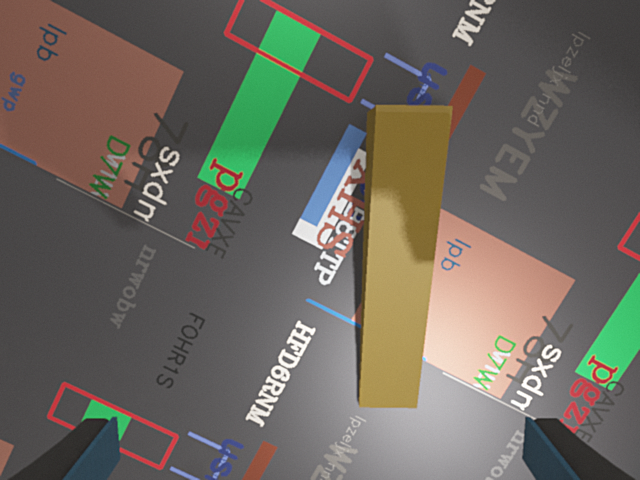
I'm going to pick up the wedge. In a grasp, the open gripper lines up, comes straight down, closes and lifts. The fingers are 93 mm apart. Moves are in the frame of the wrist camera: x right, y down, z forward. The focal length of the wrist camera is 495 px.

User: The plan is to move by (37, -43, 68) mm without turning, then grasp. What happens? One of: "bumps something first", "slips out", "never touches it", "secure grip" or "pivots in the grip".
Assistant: secure grip
